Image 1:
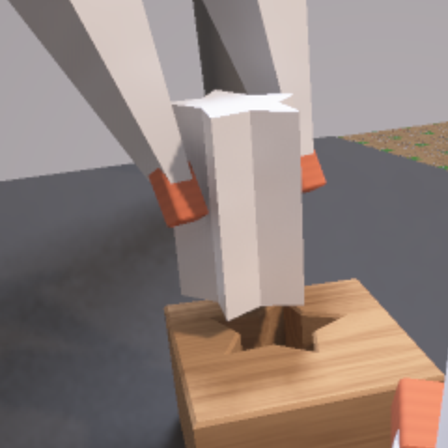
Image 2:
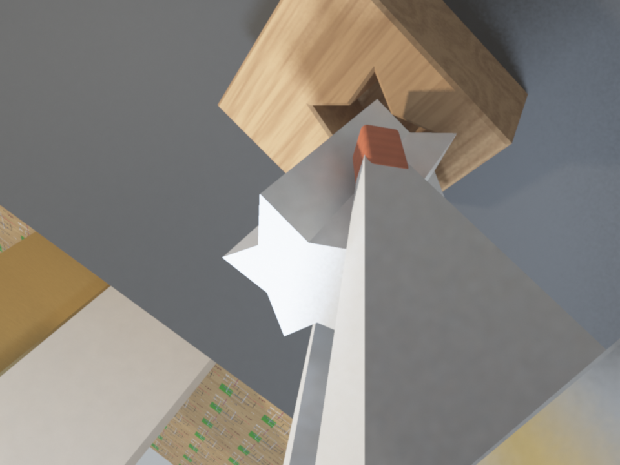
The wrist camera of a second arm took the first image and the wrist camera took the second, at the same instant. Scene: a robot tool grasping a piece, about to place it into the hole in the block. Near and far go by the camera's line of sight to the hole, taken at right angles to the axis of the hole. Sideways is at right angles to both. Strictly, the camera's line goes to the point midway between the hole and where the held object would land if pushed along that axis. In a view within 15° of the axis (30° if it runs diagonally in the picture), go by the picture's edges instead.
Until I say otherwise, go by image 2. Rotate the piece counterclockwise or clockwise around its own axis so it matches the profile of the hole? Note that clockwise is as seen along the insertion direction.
Clockwise

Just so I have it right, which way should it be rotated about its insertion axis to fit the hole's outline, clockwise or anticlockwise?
Clockwise

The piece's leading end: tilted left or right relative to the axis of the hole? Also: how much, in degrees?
2.7° right

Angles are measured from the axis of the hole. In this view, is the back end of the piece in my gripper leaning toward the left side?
Yes
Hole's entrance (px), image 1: (277, 325)
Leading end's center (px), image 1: (248, 291)
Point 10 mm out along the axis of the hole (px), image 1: (275, 295)
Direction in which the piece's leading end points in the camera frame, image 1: [-0.03, 0.89, 0.46]
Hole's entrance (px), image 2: (366, 138)
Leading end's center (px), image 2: (397, 165)
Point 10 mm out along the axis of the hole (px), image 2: (354, 151)
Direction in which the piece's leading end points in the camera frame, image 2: [0.49, -0.52, 0.70]
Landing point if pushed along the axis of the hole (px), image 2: (404, 154)
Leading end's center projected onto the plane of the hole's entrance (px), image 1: (250, 313)

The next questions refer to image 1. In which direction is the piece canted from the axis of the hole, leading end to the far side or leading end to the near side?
Far side

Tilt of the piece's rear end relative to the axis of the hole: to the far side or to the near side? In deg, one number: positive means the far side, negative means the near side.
-2.4

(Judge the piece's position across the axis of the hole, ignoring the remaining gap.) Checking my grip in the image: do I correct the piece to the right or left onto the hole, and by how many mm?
Right, 8.0 mm

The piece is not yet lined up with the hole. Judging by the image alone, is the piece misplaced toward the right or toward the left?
Toward the left
